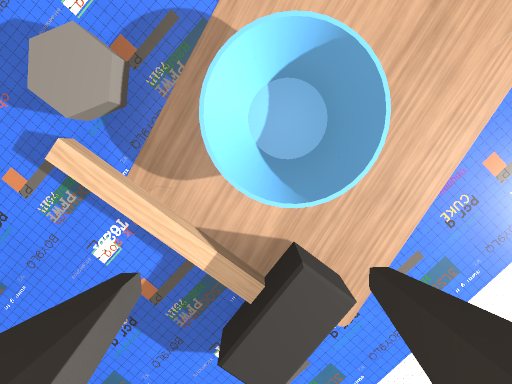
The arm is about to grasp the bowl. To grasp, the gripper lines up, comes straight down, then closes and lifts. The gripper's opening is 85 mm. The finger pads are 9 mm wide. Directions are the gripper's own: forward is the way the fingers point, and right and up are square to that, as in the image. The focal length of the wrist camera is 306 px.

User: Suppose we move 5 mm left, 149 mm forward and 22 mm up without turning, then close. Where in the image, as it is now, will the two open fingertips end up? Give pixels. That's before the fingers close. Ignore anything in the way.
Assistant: [196, 178] and [297, 176]

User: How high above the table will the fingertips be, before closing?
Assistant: 31 mm

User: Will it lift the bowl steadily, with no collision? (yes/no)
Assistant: no

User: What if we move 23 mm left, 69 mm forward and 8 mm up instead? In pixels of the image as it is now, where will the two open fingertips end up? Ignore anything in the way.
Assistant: [143, 217] and [287, 214]

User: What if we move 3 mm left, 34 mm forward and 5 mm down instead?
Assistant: [161, 260] and [337, 256]
